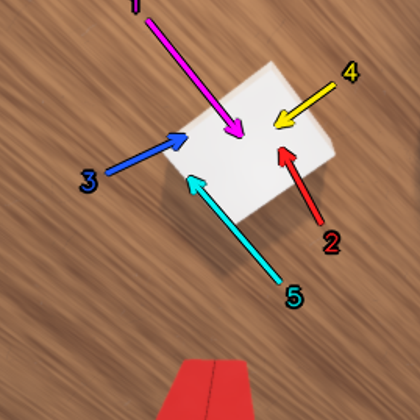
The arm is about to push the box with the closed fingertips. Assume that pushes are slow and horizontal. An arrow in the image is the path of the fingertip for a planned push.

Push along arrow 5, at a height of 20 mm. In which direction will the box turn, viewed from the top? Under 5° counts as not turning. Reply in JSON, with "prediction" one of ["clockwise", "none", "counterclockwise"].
{"prediction": "clockwise"}
